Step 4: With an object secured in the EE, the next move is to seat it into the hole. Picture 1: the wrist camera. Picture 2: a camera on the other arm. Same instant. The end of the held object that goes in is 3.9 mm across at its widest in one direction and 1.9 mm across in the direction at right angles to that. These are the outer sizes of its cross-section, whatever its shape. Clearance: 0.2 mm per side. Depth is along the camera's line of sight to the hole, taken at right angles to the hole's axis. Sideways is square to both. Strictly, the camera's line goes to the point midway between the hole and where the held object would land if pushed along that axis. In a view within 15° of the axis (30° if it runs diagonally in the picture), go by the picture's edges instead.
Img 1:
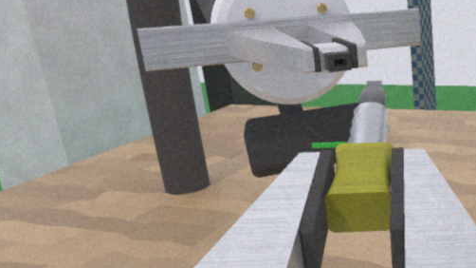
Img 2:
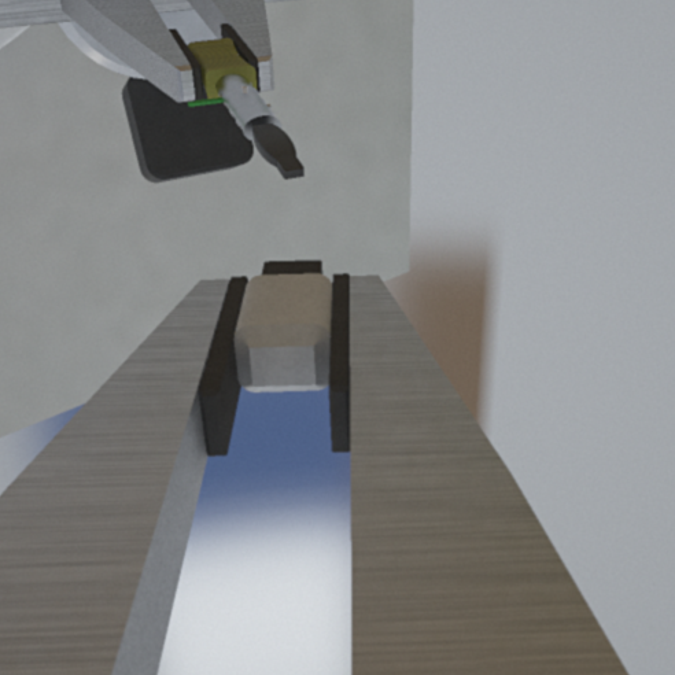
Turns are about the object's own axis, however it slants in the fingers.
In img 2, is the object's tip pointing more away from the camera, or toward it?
toward
